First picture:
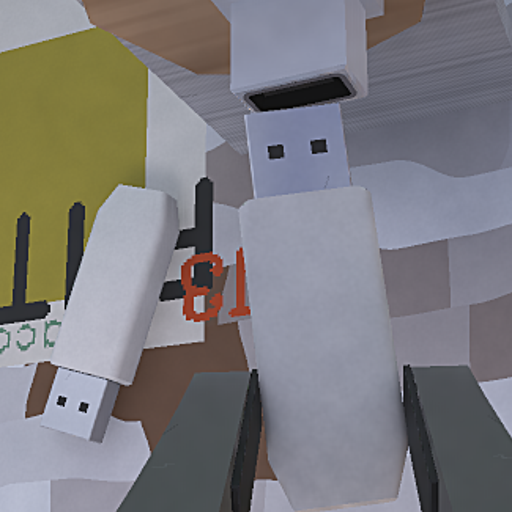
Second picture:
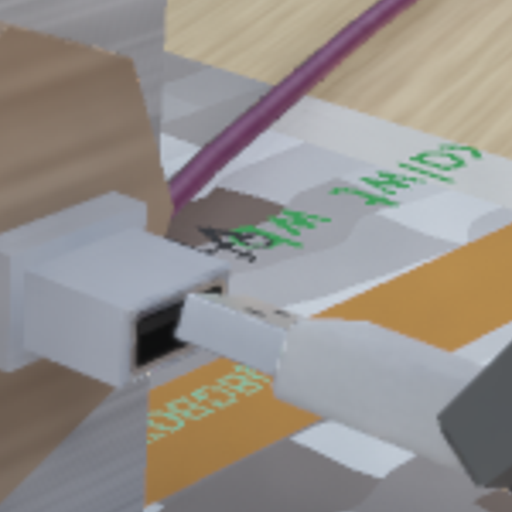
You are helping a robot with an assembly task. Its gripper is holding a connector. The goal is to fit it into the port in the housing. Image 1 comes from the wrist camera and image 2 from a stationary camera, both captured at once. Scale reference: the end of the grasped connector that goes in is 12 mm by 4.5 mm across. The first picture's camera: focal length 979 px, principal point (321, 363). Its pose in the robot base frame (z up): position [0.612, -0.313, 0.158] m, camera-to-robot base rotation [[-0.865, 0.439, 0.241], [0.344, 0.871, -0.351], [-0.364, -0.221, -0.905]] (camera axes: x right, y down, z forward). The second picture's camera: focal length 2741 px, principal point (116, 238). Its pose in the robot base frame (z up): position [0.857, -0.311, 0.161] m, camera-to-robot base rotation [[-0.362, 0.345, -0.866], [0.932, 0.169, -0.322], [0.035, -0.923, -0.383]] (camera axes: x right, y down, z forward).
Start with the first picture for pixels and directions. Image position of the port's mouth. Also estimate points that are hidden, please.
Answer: (299, 95)
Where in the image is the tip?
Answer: (292, 115)
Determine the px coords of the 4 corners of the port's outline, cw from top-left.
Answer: (246, 95), (338, 75), (352, 94), (263, 113)
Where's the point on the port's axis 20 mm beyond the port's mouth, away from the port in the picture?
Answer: (302, 240)
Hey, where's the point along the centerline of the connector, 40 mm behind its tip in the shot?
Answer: (334, 426)
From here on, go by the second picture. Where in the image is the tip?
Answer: (211, 316)
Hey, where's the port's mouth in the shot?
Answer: (178, 325)
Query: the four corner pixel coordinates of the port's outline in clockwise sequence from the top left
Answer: (136, 320), (221, 283), (219, 331), (134, 369)
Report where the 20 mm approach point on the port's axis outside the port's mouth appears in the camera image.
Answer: (344, 390)
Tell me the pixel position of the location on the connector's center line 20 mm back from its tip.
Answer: (391, 386)
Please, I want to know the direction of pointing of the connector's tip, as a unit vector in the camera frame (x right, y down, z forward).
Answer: [-0.80, -0.30, 0.51]
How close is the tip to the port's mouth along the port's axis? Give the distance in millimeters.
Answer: 4 mm
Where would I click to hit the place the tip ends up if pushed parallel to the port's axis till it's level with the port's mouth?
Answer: (179, 303)
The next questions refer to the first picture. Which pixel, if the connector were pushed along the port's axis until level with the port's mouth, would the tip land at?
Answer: (292, 86)
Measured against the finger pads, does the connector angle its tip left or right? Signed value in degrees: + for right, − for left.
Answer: -6
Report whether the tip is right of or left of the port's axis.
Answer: left
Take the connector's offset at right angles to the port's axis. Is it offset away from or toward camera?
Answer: Toward
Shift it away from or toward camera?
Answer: Away
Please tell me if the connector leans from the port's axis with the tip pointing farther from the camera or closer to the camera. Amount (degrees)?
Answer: closer, 1°
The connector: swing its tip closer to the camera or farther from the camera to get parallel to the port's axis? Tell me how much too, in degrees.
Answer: farther, 1°
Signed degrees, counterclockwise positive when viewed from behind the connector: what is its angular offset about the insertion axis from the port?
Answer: -20
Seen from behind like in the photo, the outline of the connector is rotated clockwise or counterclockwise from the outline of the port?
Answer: clockwise
